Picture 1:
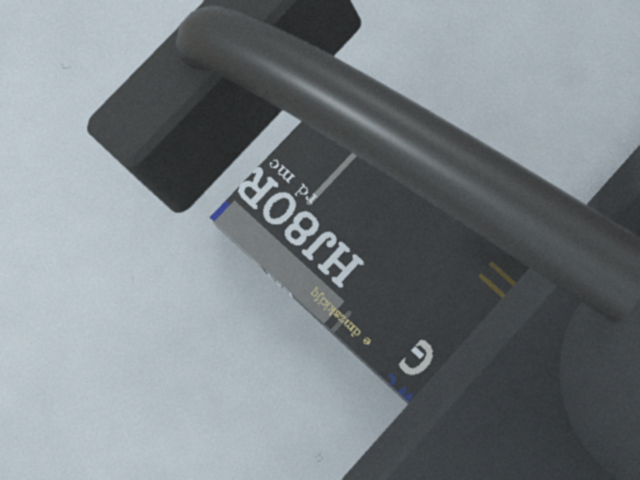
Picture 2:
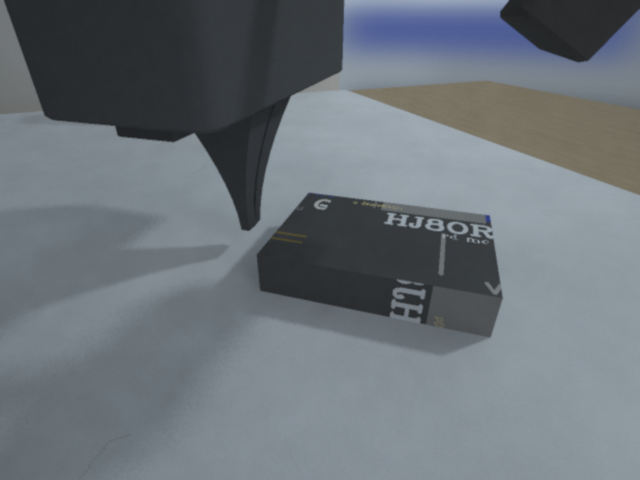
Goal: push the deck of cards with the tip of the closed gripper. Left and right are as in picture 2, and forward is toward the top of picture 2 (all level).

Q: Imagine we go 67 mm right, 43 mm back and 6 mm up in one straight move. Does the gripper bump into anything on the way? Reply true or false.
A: true
